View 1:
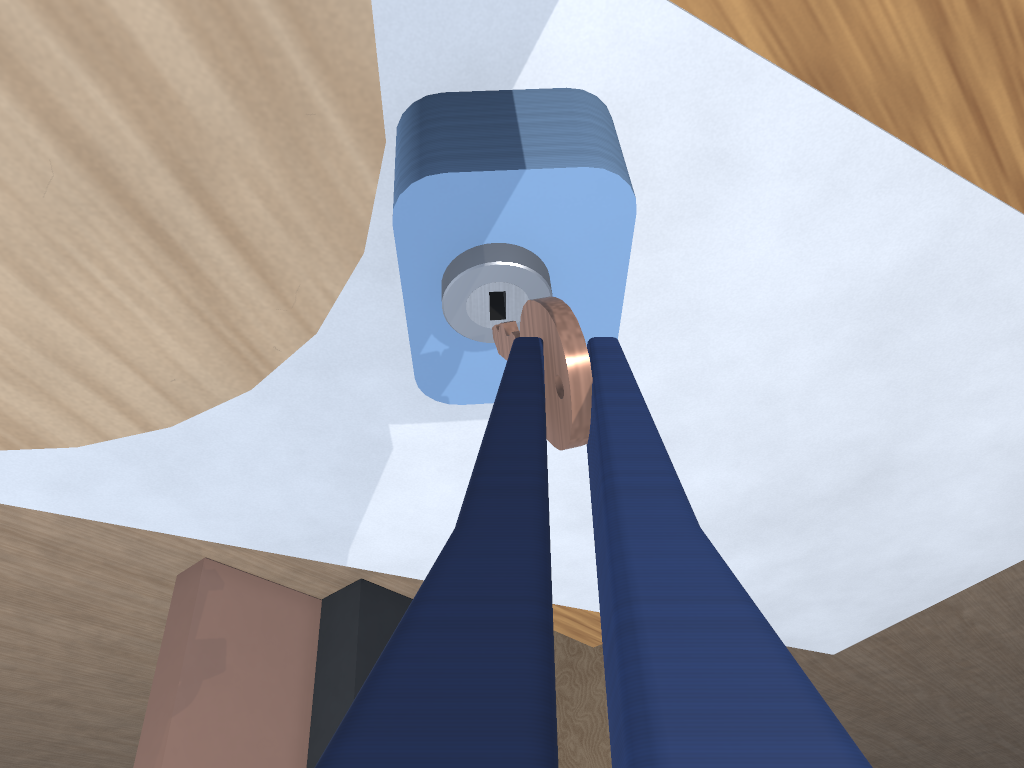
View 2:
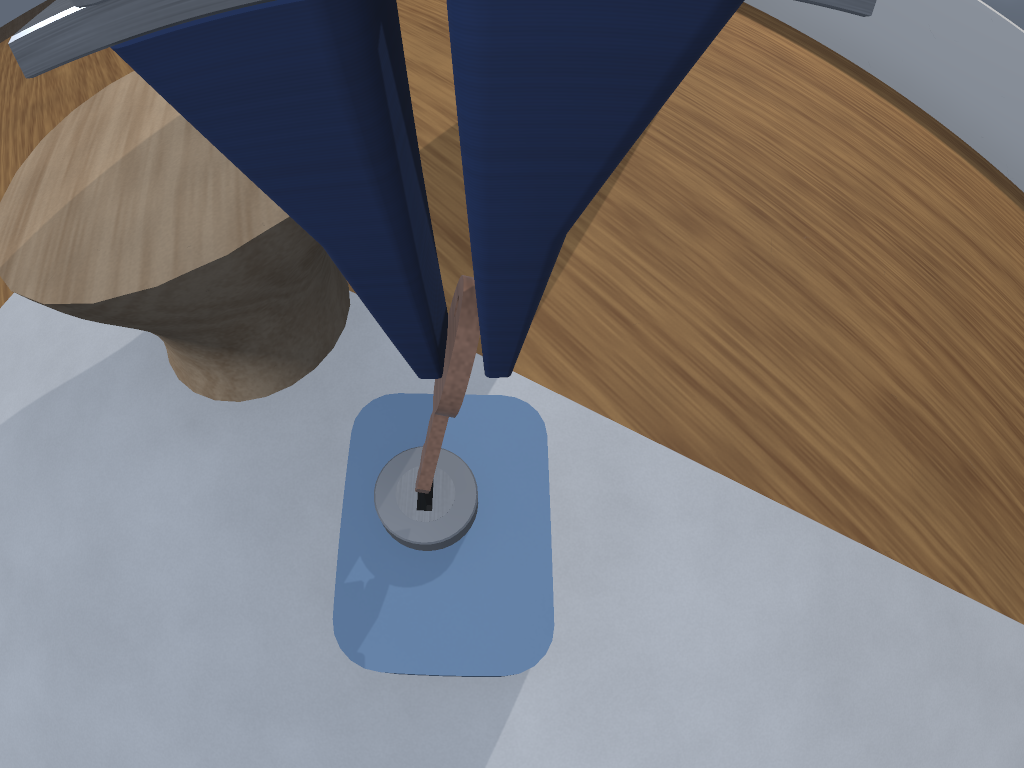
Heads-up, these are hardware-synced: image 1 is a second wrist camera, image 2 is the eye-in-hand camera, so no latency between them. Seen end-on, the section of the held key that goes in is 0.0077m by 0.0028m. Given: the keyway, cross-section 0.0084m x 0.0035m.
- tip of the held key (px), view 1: [498, 331]
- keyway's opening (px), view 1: [497, 305]
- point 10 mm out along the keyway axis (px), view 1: [500, 339]
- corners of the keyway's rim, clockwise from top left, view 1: [489, 291], [505, 290], [505, 319], [489, 320]
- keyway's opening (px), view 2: [425, 493]
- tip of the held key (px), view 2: [421, 489]
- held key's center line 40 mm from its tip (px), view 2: [464, 318]
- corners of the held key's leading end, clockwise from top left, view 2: [415, 484], [428, 487], [427, 493], [415, 491]
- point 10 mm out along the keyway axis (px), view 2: [421, 477]
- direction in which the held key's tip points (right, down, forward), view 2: [-0.27, 0.87, 0.42]
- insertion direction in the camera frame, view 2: [-0.06, 0.52, 0.85]
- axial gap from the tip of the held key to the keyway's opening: 6.5 mm
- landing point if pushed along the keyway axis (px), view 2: [424, 498]
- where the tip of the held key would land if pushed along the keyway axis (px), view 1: [497, 310]

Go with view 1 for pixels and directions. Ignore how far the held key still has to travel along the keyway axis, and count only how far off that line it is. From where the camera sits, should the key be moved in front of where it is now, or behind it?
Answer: in front

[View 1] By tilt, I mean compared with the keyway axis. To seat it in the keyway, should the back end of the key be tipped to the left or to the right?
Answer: left

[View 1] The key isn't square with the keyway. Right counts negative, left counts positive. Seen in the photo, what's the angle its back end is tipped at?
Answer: -15°

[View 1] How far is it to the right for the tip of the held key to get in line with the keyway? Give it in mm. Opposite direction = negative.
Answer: 0.2

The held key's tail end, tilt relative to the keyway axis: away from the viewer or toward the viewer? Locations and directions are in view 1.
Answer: toward

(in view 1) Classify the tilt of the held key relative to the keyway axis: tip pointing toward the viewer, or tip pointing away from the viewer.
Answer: away
